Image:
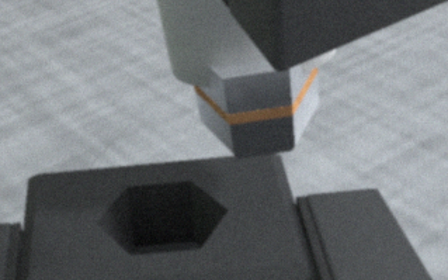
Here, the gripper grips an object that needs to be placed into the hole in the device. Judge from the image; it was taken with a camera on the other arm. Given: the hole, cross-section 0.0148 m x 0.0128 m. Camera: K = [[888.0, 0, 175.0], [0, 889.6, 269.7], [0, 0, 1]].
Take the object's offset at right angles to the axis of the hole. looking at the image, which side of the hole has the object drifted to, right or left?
right
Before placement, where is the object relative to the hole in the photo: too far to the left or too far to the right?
It's too far to the right.
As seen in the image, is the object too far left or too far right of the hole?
Too far right
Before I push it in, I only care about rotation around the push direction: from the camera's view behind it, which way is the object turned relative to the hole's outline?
Clockwise
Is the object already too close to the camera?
No
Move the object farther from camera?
No
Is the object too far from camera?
Yes
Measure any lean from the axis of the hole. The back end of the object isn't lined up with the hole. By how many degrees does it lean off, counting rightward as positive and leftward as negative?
-6°
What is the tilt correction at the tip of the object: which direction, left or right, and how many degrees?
Left, 6°
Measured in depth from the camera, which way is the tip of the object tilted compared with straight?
Away from the camera
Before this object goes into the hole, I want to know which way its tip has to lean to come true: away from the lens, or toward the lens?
Toward the lens
